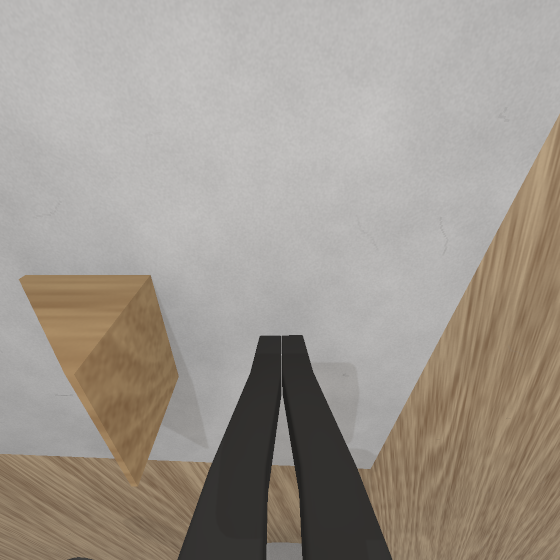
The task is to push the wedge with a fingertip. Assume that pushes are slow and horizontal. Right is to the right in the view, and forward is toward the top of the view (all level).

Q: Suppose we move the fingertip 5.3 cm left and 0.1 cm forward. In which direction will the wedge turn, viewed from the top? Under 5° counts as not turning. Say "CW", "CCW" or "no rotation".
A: no rotation

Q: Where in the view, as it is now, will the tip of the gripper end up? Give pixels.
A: (139, 346)

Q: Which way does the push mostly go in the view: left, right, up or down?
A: left

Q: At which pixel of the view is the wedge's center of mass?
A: (108, 360)

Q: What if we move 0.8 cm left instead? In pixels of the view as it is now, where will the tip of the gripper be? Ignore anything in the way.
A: (260, 346)

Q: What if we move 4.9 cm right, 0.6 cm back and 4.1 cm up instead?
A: (470, 477)

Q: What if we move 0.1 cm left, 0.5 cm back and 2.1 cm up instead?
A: (278, 404)

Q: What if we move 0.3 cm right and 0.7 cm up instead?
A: (289, 361)
